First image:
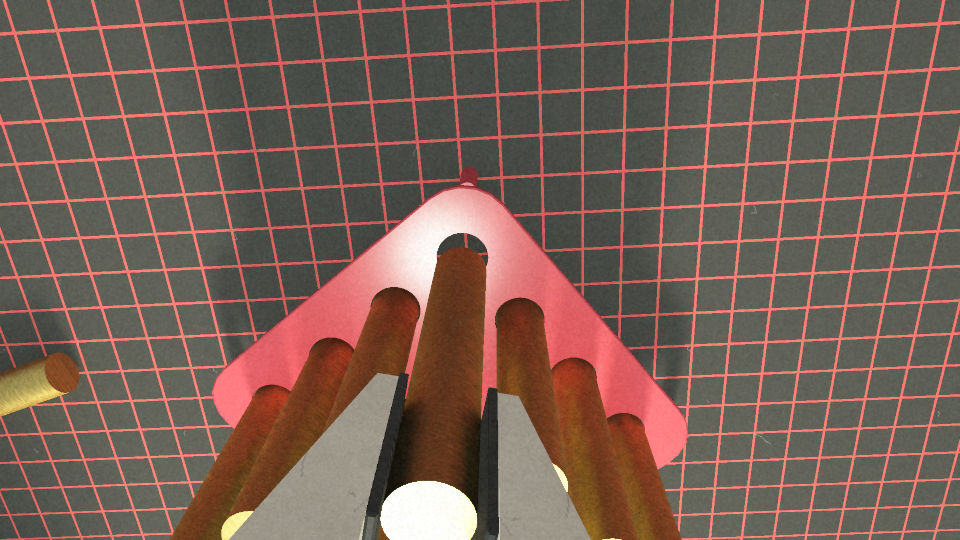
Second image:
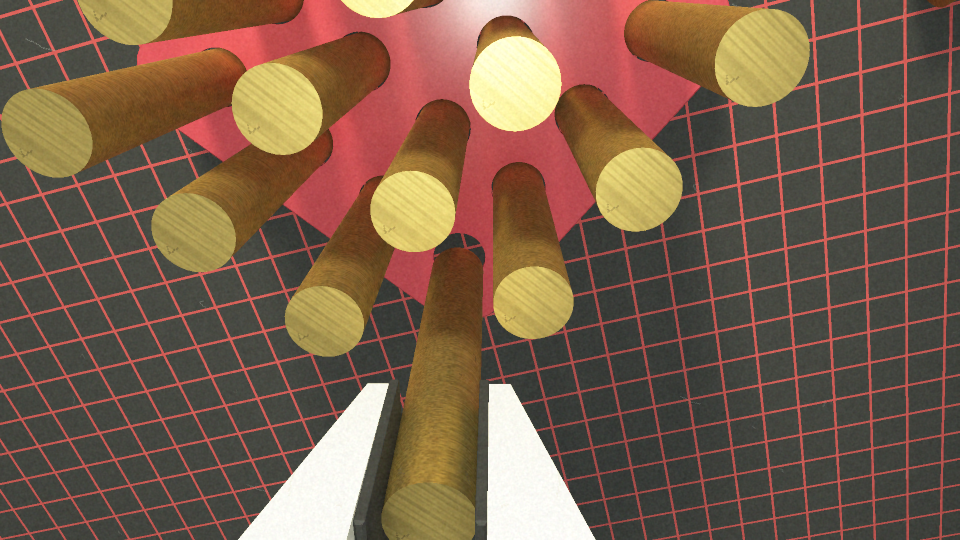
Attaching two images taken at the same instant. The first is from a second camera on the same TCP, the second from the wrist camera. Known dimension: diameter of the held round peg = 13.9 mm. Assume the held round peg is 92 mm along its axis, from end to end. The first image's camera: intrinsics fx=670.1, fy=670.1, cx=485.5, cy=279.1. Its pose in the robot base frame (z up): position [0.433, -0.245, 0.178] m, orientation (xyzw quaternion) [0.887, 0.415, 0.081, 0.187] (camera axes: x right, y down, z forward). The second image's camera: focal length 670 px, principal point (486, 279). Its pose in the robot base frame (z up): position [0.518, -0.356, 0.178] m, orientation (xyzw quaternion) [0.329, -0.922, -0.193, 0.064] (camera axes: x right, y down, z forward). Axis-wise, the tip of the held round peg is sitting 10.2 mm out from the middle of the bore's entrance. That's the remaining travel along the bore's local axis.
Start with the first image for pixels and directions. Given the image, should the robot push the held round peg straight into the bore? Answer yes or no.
Yes. It's lined up and straight, so push it straight in.
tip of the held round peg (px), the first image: (460, 271)
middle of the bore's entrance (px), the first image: (462, 257)
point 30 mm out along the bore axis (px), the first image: (456, 302)
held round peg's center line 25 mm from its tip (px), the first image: (455, 312)
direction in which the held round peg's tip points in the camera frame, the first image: [0.02, -0.40, 0.92]
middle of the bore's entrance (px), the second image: (459, 257)
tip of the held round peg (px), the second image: (457, 271)
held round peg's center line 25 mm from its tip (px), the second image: (452, 312)
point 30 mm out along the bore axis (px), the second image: (453, 302)
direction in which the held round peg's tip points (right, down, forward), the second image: [0.00, -0.40, 0.92]
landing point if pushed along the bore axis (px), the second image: (459, 257)
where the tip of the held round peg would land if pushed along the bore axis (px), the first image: (462, 257)
